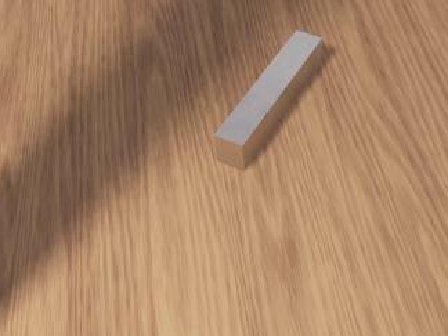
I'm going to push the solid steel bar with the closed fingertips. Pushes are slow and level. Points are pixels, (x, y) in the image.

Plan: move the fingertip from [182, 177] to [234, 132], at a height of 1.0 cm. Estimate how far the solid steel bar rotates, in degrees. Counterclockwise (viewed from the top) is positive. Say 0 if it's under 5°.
0
